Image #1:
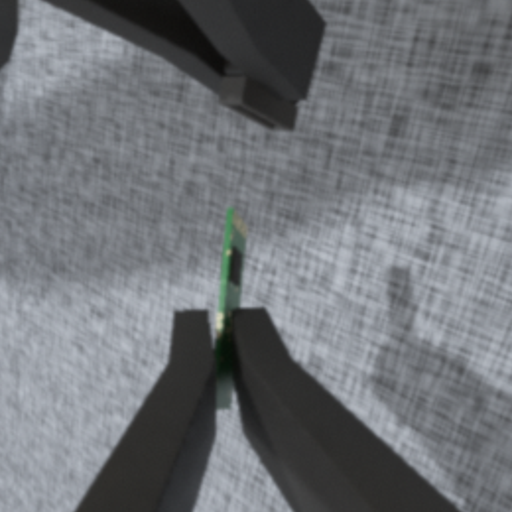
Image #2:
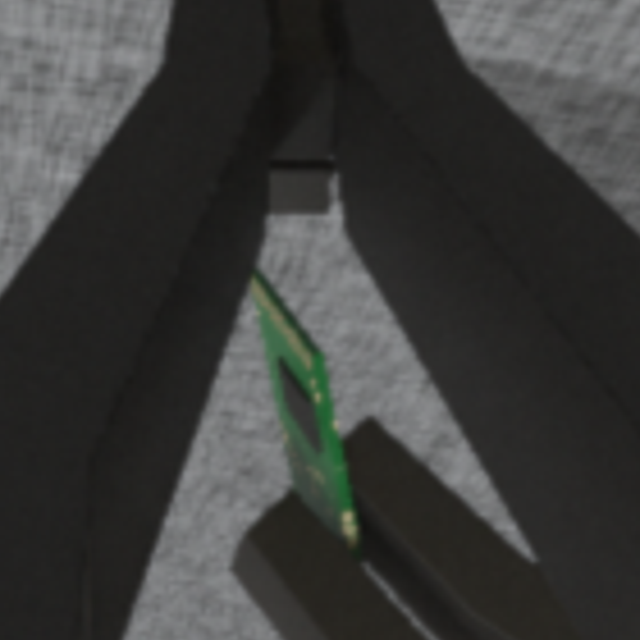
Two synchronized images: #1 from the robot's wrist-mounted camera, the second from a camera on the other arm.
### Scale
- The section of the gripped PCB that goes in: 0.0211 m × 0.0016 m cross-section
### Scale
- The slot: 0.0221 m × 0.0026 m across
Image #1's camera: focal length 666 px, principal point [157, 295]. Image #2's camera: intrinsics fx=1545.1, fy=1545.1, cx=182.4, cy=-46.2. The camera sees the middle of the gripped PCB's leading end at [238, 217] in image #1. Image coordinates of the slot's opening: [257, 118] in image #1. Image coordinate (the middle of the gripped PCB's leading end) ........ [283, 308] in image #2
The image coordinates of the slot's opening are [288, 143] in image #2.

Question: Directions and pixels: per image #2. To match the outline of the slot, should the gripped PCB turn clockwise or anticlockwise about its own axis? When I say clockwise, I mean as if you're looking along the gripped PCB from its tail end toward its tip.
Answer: Anticlockwise
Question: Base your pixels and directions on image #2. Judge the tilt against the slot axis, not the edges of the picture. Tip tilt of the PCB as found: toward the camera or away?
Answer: As found, the tip is tilted 3° away from the camera.
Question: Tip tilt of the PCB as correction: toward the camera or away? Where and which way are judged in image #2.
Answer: As correction, the tip should be tilted 3° toward the camera.
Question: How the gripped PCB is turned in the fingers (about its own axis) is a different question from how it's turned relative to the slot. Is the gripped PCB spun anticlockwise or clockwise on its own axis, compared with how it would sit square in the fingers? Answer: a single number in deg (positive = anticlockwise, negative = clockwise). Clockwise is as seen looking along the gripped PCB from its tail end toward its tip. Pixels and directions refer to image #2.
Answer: 17
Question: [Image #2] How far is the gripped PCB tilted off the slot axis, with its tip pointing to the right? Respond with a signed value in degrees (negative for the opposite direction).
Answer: -11
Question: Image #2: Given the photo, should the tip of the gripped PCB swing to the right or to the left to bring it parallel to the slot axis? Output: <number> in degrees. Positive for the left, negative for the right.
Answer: -11
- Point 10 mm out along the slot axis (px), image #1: [250, 153]
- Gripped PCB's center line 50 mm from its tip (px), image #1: [221, 396]
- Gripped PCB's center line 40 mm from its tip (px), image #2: [325, 520]
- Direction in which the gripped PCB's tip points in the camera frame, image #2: [-0.18, -0.88, -0.45]
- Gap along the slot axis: 28.0 mm
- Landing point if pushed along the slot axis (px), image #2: [291, 143]
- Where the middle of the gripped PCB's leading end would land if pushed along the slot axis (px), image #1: [258, 118]
